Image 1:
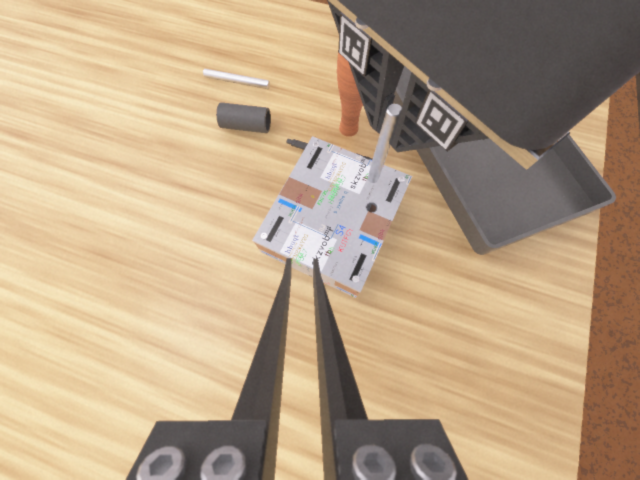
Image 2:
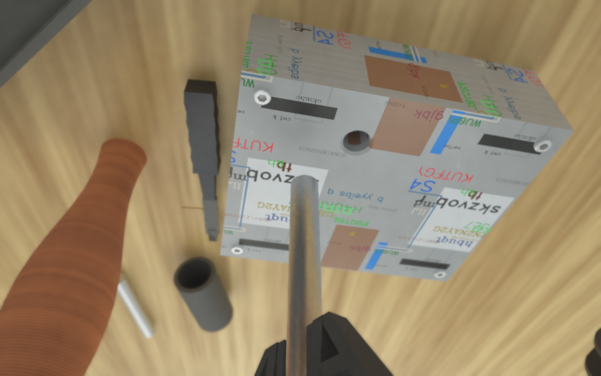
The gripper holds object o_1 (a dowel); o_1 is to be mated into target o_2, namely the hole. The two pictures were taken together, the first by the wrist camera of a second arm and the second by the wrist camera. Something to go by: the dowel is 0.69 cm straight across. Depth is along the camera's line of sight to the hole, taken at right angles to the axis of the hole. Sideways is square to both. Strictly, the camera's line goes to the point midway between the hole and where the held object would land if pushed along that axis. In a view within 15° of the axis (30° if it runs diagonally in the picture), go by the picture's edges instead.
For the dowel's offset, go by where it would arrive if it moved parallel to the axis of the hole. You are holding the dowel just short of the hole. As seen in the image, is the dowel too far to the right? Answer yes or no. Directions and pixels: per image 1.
No
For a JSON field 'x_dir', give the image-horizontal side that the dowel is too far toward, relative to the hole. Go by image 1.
left
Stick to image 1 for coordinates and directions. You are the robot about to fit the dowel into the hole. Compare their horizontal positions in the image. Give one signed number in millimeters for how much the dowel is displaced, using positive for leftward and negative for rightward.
+5.2 mm
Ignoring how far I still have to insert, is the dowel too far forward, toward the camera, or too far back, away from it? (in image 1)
It's too far back.
